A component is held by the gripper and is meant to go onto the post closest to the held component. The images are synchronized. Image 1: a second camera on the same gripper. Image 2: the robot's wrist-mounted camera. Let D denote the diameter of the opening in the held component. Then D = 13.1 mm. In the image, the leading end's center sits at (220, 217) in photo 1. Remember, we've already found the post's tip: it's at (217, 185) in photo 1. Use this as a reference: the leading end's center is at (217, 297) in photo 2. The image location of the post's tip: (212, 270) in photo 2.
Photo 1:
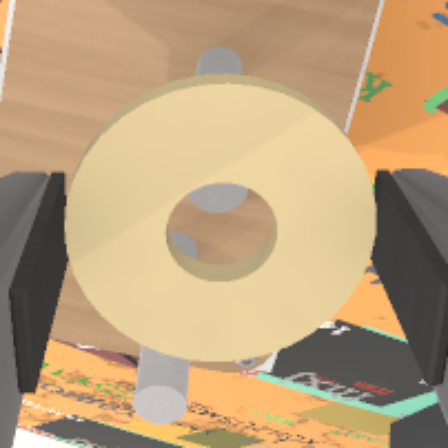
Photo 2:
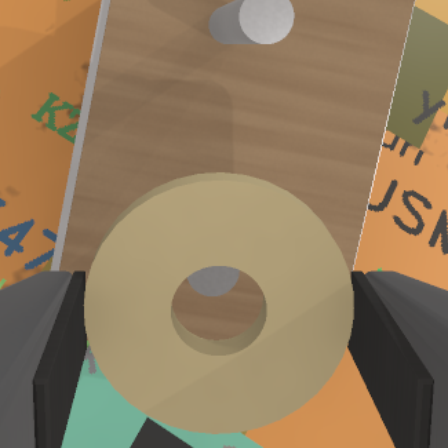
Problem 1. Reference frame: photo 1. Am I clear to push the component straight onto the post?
Not yet. Tilt the component's back end 3.1° left and 4.0° to the far side, pivoting on its leading end. Then push it straight on.
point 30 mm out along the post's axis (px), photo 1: (214, 318)
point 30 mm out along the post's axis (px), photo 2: (239, 354)
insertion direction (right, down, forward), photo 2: [-0.05, -0.10, 0.99]
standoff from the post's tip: 10 mm
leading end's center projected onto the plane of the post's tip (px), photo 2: (210, 274)
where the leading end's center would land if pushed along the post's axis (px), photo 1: (220, 181)

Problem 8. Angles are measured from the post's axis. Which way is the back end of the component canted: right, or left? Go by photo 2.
It's canted left.

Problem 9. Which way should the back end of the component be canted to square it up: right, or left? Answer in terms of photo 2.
It should be canted right.
